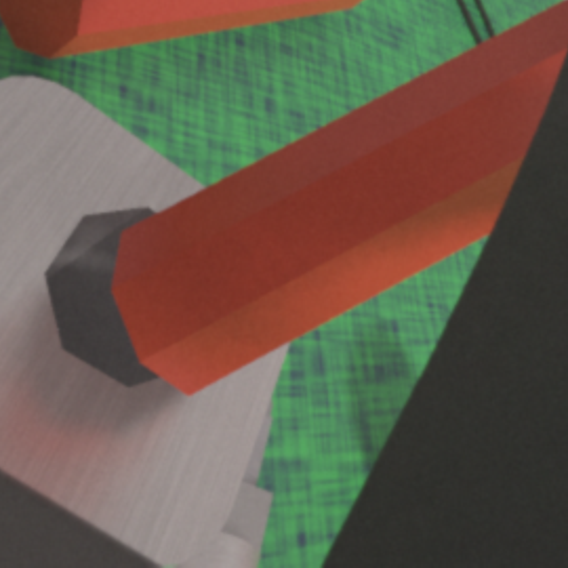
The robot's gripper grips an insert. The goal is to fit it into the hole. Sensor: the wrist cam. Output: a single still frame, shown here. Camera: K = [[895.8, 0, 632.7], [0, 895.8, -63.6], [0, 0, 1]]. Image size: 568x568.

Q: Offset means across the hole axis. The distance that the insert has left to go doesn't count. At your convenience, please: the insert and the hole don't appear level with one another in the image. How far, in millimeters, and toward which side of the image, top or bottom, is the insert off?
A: Toward the bottom, 5.1 mm
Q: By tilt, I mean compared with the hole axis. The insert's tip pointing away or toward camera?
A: toward
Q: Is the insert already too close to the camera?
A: Yes
